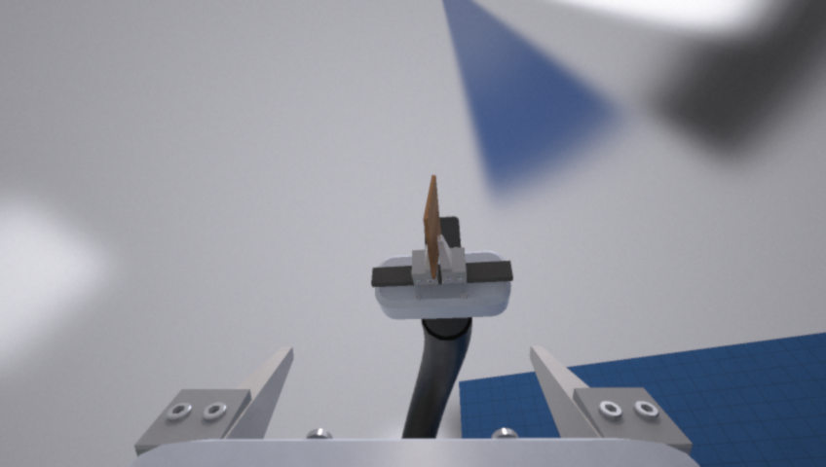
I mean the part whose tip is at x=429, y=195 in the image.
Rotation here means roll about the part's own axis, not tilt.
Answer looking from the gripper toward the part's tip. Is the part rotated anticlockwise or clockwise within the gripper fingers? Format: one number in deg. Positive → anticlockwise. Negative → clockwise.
9

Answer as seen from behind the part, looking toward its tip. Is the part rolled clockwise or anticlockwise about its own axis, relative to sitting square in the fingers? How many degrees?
9° anticlockwise

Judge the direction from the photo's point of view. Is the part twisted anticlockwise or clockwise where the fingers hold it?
Clockwise

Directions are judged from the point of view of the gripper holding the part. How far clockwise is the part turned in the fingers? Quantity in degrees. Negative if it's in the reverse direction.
-9
